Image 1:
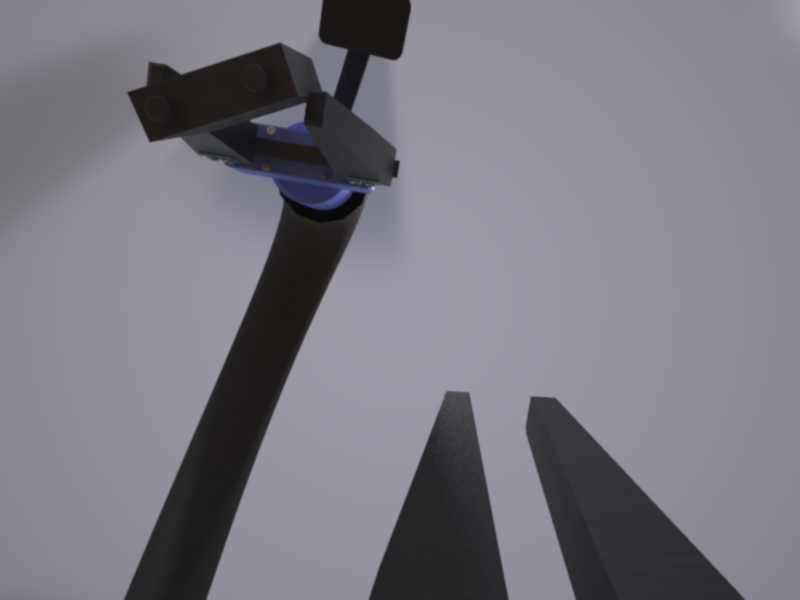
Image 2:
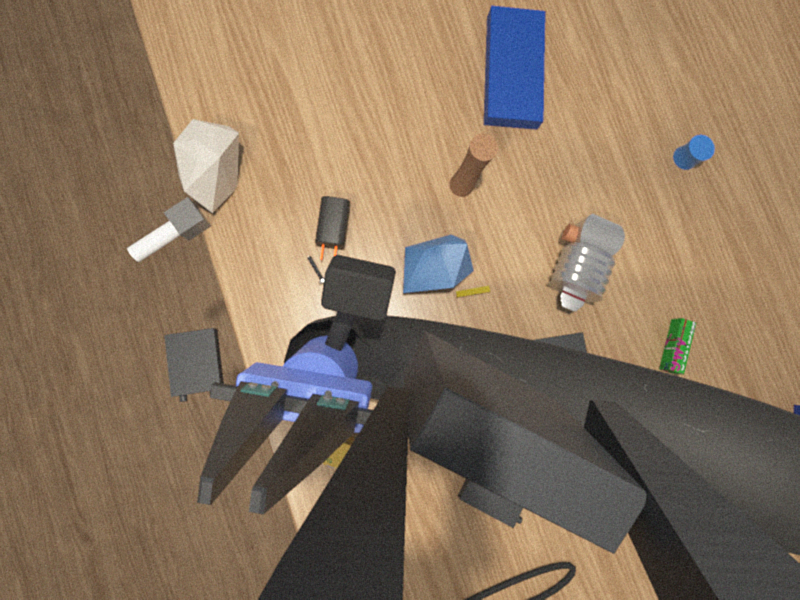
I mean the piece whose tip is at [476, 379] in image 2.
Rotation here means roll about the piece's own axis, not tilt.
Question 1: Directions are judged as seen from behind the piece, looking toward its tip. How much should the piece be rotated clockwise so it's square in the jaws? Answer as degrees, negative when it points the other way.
-25
